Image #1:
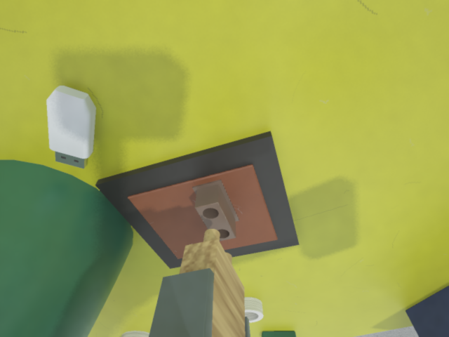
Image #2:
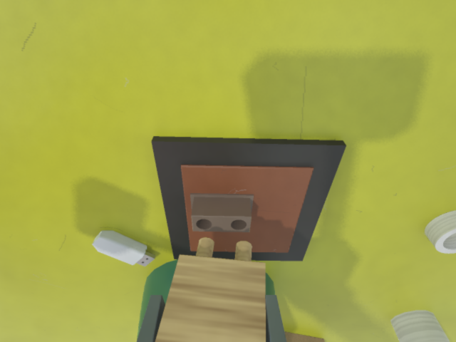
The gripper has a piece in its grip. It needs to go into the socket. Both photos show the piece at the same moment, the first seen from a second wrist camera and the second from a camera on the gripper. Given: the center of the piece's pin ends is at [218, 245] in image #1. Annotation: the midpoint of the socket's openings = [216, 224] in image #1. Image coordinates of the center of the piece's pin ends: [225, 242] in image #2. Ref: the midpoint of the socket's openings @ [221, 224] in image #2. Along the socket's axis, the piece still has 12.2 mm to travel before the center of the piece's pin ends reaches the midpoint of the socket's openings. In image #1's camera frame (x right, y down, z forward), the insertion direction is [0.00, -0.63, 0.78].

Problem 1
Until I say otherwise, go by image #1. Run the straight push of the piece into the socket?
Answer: Not yet. Swing the piece's rear end 3 degrees right and 5 degrees away from the camera, pivoting on its leading end. Shift the piece 1.5 mm left and 1.8 mm towards the camera. Then slide it straight in.

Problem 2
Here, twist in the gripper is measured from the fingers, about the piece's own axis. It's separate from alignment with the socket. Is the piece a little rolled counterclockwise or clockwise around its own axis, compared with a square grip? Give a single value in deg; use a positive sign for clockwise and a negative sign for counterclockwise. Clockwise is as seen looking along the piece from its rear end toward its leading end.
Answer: 0

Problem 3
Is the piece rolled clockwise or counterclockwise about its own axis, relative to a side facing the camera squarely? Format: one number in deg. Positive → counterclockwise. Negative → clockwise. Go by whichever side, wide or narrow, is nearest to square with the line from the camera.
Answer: +24
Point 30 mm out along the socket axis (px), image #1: [215, 276]
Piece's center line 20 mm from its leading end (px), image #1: [215, 280]
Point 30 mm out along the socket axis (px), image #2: [220, 277]
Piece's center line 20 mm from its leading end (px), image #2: [220, 281]
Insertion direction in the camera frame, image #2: [0.00, -0.63, 0.78]
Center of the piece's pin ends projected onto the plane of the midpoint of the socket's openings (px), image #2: [225, 223]
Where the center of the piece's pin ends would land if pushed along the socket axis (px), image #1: [219, 226]
